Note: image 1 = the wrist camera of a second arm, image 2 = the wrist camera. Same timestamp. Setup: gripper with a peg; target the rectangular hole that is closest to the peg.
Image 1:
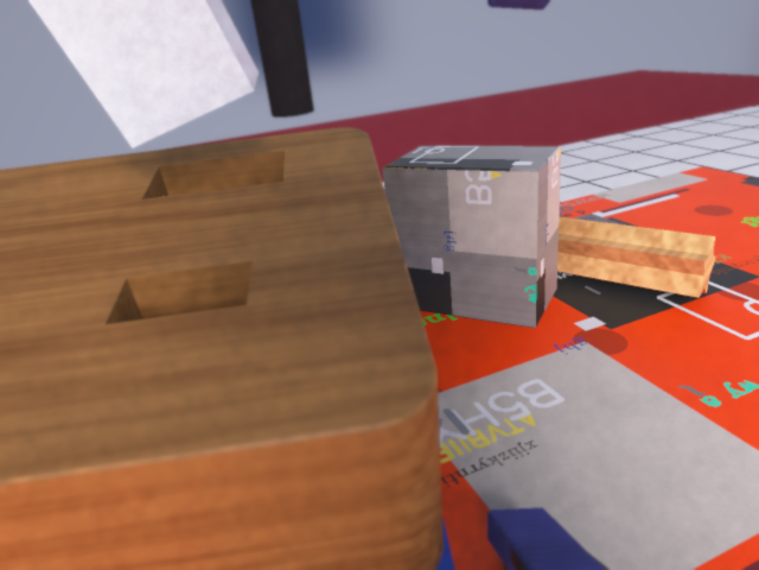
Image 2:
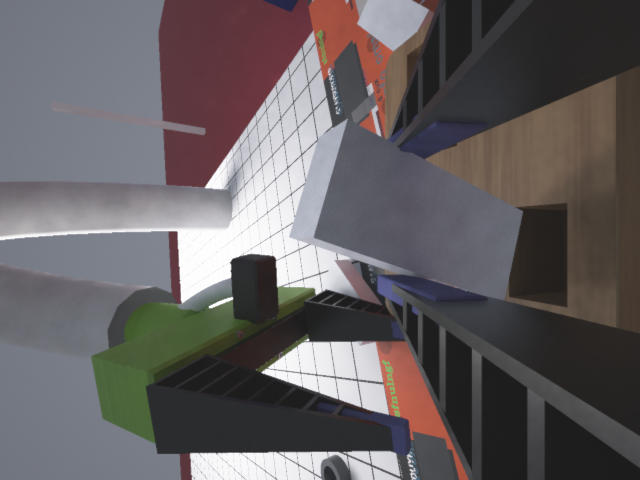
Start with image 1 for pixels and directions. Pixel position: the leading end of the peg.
(198, 108)
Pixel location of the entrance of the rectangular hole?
(217, 173)
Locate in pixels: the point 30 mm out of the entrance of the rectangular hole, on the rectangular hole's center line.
(183, 44)
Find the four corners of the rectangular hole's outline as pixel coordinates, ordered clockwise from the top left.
(158, 166), (284, 150), (283, 181), (141, 199)
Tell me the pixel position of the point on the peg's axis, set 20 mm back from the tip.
(143, 19)
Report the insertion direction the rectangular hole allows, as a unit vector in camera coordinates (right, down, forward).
[0.08, 0.82, 0.57]
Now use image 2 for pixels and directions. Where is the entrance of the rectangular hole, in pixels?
(535, 253)
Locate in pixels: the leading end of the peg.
(490, 255)
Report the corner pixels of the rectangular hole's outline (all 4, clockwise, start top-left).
(508, 207), (567, 202), (567, 307), (508, 297)
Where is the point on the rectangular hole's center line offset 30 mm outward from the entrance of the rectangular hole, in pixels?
(471, 255)
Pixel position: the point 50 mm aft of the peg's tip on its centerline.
(368, 203)
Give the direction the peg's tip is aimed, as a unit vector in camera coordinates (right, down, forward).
[0.87, 0.30, 0.39]
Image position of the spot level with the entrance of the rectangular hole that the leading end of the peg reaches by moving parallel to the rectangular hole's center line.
(524, 253)
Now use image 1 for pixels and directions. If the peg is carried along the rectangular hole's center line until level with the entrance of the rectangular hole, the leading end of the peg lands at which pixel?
(217, 179)
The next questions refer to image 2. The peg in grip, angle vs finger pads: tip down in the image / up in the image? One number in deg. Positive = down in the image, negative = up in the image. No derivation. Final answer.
17
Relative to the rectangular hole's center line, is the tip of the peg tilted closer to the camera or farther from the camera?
Farther
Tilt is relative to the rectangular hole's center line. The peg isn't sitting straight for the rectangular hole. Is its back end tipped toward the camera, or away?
Toward
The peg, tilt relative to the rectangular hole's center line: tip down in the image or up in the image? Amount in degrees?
Down, 17 degrees
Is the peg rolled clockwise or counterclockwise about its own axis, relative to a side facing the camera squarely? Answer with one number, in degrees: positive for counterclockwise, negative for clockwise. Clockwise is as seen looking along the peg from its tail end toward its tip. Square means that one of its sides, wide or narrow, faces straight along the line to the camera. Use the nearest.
17
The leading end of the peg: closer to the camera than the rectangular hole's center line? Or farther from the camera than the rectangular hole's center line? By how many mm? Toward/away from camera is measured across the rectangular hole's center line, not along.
Farther, 3.8 mm
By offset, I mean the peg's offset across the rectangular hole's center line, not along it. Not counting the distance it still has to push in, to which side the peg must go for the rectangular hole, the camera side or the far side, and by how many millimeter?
To the camera side, 3.8 mm.
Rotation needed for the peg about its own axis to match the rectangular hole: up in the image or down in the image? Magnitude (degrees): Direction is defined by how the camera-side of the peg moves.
0 degrees
